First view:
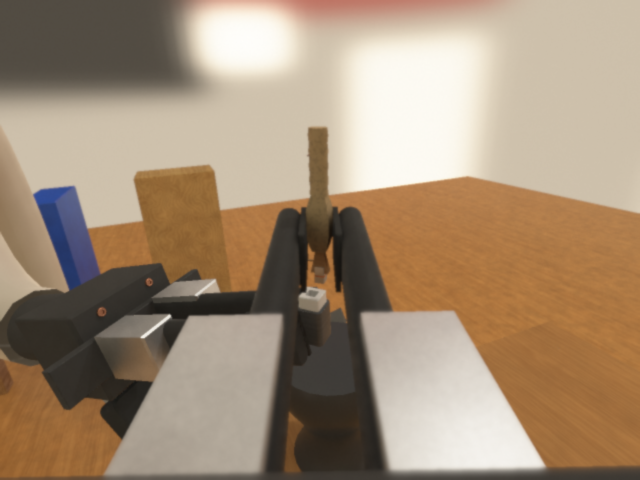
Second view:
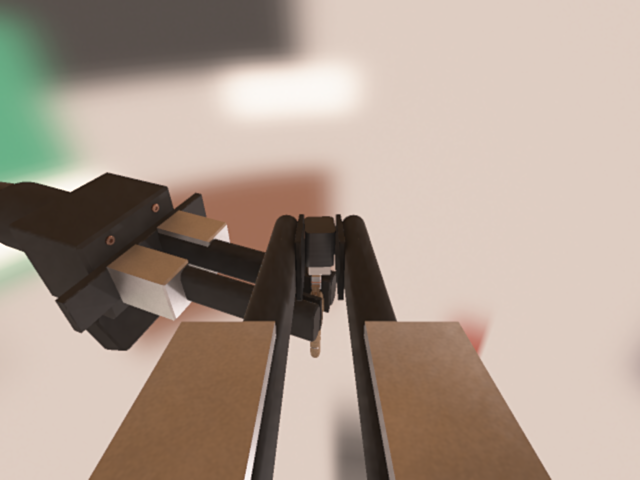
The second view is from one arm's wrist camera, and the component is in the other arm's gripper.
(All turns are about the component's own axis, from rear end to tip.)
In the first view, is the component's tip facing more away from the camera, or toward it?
away
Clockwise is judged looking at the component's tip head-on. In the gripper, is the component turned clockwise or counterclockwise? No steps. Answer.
counterclockwise
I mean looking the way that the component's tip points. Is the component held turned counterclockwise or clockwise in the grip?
clockwise
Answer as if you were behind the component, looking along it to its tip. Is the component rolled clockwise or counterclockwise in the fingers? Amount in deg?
clockwise, 17.9°
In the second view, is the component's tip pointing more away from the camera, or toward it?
toward
